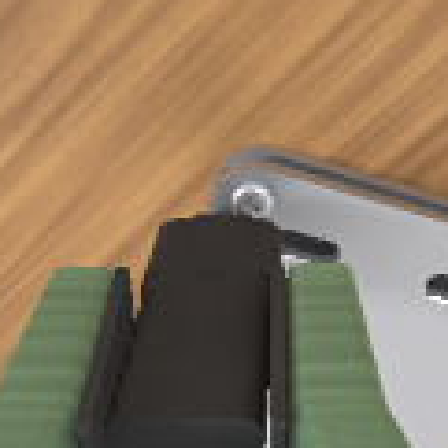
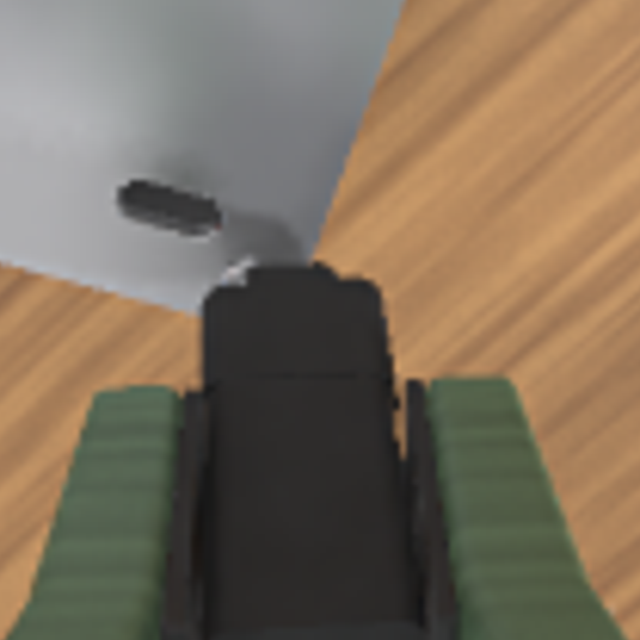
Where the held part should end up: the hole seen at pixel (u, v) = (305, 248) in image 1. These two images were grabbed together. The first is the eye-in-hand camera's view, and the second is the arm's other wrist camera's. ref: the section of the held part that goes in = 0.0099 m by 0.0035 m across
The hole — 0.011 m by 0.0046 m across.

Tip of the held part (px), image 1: (223, 222)
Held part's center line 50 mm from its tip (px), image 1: (185, 435)
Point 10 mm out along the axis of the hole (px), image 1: (306, 283)
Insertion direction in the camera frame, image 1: [0.00, -0.58, 0.82]
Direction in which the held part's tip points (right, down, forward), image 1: [0.03, -0.53, 0.85]
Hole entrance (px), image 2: (169, 209)
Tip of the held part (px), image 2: (290, 277)
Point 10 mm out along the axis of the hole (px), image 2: (163, 256)
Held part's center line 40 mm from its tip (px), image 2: (309, 552)
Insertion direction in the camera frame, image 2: [-0.04, -0.33, 0.94]
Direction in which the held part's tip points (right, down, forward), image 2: [-0.06, -0.38, 0.92]
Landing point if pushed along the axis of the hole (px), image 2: (290, 262)
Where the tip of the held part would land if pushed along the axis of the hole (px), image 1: (224, 212)

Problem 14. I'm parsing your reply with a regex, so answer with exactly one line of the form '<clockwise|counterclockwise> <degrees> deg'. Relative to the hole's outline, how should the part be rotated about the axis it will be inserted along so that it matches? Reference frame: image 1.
clockwise 19.2 deg

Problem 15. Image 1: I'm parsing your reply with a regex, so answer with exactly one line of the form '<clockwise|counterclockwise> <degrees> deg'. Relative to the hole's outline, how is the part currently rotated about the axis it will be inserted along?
counterclockwise 19.2 deg

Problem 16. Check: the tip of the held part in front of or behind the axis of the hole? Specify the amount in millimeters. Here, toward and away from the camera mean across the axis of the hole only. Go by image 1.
In front, 5.8 mm

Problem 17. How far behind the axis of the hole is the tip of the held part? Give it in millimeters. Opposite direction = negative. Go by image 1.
-5.8

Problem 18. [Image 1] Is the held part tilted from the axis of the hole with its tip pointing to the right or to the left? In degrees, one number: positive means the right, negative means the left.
1.5

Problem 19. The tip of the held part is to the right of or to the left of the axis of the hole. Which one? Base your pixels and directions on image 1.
Left

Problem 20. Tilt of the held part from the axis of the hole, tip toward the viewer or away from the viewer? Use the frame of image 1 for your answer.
Away

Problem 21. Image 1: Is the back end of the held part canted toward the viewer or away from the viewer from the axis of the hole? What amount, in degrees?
Toward, 3.2°

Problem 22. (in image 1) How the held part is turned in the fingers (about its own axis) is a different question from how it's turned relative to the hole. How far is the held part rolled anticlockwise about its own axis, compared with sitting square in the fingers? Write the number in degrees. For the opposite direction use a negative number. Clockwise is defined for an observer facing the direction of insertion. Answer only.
0.0

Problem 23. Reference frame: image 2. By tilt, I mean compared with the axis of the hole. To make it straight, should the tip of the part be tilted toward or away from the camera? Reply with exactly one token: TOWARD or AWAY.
AWAY

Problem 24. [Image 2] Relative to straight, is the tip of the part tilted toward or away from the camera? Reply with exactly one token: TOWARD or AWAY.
TOWARD

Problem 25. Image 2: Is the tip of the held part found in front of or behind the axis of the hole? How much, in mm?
Behind, 5.6 mm

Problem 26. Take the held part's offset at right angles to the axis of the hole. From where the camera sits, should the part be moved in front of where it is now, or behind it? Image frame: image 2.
in front
